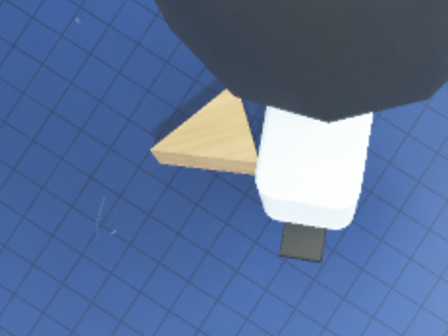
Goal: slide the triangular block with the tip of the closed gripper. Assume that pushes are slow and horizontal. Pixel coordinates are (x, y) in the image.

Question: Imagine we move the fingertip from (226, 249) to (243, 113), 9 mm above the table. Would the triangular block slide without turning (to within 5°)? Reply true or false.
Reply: false

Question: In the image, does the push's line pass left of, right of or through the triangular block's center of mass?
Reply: Right of it

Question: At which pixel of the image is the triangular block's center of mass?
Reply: (218, 138)
